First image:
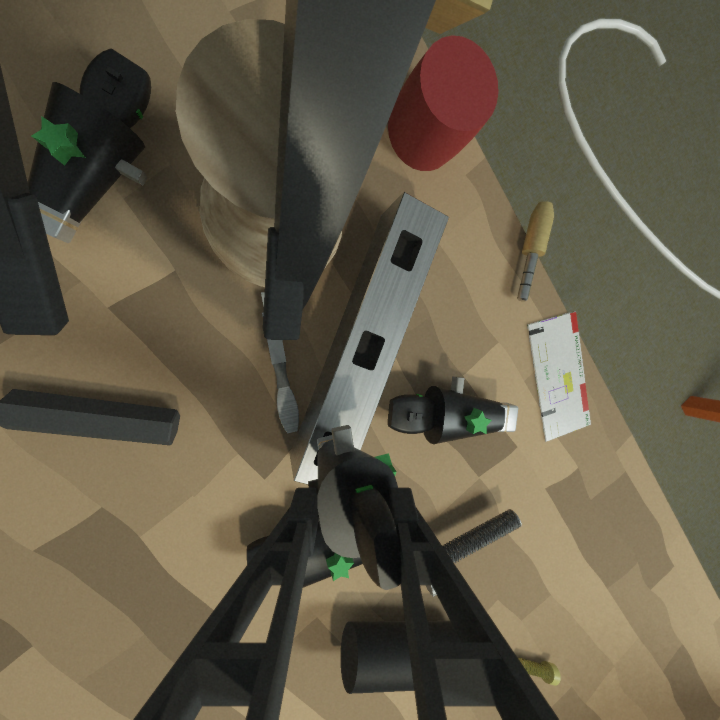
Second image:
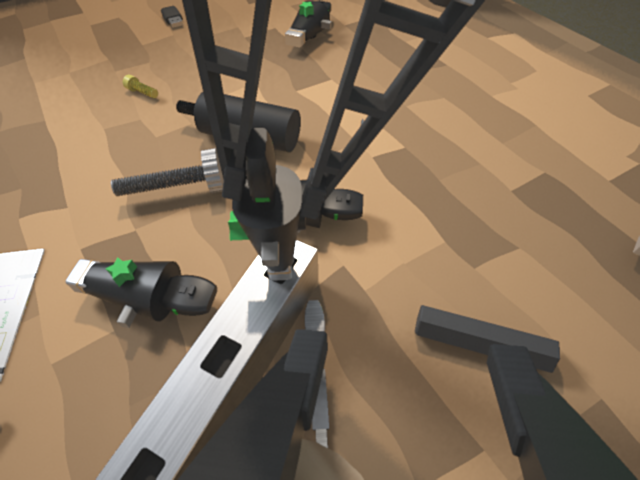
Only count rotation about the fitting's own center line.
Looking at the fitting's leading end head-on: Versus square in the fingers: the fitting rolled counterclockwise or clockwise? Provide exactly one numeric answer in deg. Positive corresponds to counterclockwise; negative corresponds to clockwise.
-8

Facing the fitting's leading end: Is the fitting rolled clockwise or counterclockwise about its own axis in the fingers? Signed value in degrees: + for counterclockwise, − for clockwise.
-8

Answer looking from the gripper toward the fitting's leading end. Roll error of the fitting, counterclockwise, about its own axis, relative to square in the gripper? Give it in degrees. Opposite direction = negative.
8

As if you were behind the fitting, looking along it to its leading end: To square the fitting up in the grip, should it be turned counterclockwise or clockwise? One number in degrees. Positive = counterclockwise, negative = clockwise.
-8
